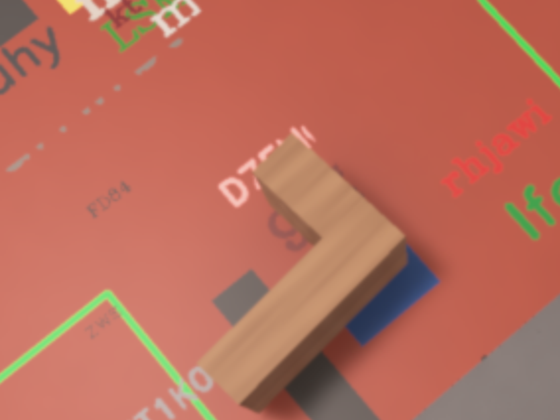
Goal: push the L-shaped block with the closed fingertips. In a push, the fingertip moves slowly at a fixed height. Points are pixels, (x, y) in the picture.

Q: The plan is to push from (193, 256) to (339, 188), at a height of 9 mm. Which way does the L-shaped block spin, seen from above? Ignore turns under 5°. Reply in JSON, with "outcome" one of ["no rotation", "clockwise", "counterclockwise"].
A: {"outcome": "clockwise"}
